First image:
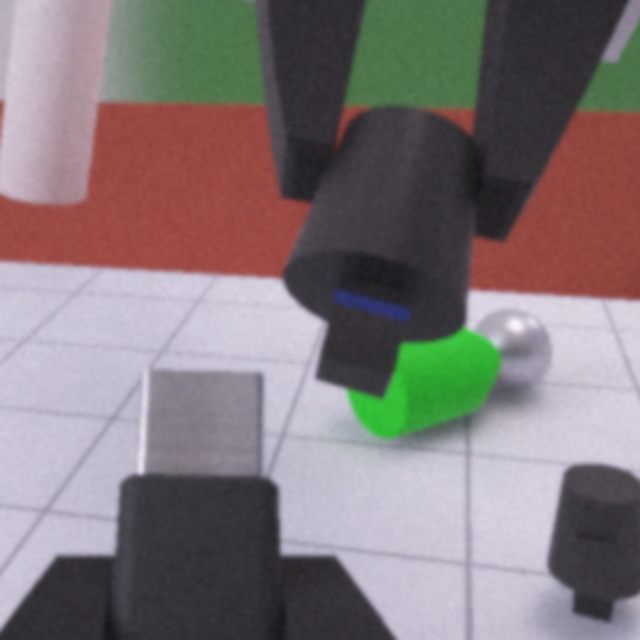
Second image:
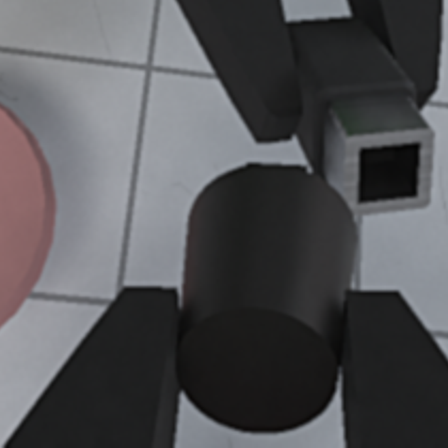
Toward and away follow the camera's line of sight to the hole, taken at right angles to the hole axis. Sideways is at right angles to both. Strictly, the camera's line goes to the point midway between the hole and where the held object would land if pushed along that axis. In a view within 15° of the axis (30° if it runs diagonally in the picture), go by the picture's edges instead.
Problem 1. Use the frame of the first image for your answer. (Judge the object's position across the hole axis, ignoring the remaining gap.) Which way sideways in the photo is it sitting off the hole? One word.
right
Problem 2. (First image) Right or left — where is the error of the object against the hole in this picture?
Right
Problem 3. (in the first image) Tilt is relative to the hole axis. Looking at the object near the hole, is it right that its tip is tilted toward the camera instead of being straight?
Yes
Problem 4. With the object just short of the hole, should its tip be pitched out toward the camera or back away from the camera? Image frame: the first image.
Back away from the camera
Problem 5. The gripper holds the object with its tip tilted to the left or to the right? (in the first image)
The tip is tilted to the left.
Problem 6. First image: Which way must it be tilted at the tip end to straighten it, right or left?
right
